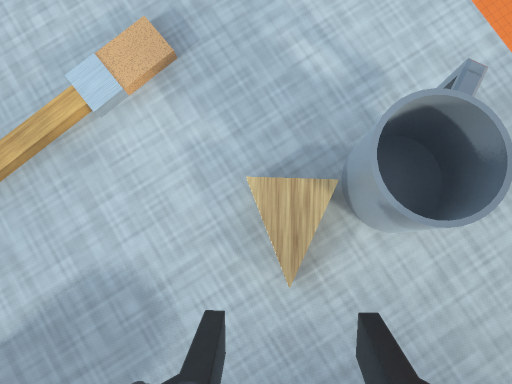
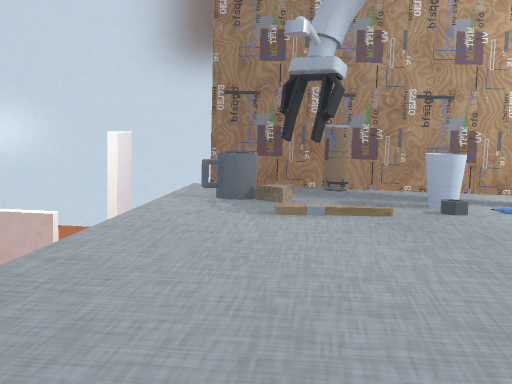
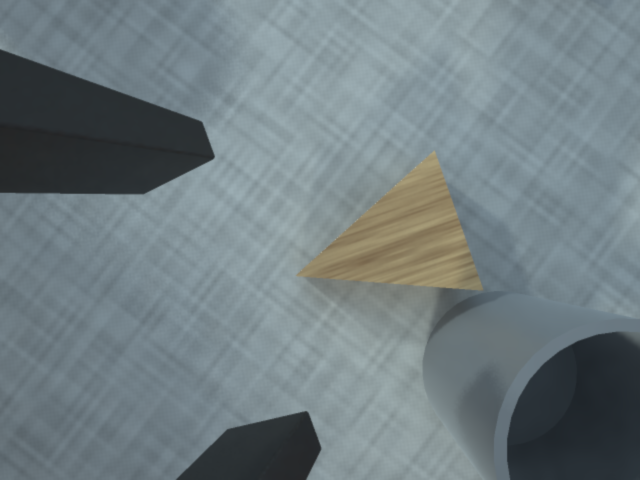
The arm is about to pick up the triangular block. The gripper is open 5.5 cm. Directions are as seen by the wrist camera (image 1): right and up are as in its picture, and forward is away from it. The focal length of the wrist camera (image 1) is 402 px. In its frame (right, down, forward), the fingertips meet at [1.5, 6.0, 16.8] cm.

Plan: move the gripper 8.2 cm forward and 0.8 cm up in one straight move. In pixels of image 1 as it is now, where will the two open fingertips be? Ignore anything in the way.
[236, 273] and [324, 274]

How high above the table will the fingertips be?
2.4 cm

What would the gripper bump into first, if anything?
Nothing

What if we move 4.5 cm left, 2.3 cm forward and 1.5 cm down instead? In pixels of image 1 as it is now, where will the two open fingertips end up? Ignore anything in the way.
[134, 347] and [249, 349]

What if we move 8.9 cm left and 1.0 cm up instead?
[14, 310] and [143, 312]

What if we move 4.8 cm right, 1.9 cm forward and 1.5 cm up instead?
[330, 286] and [449, 287]

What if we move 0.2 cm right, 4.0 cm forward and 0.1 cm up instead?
[235, 304] and [341, 306]
